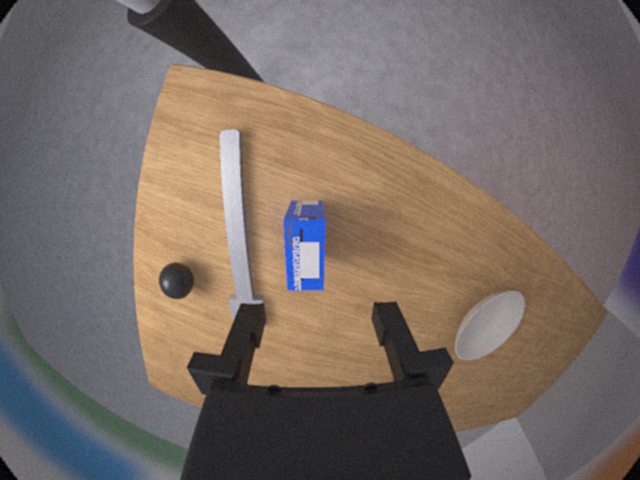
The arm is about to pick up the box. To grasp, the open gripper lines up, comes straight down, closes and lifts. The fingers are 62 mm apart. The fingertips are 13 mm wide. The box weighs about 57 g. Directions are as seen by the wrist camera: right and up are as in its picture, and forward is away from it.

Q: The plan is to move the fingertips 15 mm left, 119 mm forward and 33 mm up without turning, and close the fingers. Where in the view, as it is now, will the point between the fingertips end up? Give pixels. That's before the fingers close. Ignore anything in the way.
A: [305, 247]

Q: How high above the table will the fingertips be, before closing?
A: 55 mm

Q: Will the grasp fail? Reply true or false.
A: false

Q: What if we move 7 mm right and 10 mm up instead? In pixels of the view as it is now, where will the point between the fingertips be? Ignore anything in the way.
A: [332, 295]

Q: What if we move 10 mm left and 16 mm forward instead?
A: [302, 304]

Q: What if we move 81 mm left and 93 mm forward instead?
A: [237, 281]

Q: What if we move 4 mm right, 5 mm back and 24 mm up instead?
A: [326, 271]

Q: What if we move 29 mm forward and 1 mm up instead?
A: [319, 297]

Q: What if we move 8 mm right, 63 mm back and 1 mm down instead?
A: [342, 371]

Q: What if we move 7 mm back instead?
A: [318, 315]

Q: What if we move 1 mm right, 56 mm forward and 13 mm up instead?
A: [320, 275]
